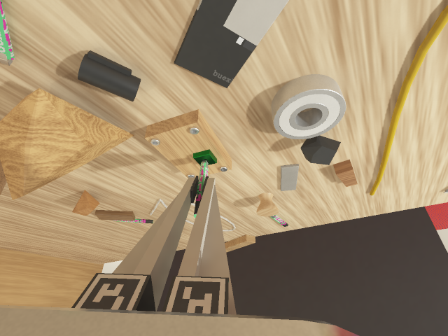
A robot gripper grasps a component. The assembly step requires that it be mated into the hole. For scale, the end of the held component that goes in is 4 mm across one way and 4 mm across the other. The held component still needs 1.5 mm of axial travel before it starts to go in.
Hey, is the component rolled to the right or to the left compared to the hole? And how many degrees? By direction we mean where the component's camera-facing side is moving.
Hard to tell from this view: somewhere between 72 degrees left and 11 degrees right. I'd look again from closer, or from another side.

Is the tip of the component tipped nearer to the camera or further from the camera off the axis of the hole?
Further

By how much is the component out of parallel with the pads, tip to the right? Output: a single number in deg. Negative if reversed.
-2

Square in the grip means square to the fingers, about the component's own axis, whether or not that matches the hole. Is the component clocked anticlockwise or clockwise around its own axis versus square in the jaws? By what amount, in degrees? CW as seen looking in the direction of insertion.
Hard to tell from this view: probably between 39 degrees clockwise and 44 degrees anticlockwise. A closer look or another angle would help.

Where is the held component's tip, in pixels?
[205, 162]

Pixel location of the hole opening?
[205, 160]

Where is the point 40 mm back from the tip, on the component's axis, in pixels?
[200, 199]

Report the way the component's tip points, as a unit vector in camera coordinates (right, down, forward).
[0.00, -0.62, 0.78]

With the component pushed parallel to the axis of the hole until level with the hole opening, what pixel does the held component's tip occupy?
[205, 160]

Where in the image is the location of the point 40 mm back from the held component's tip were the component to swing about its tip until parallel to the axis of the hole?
[203, 210]
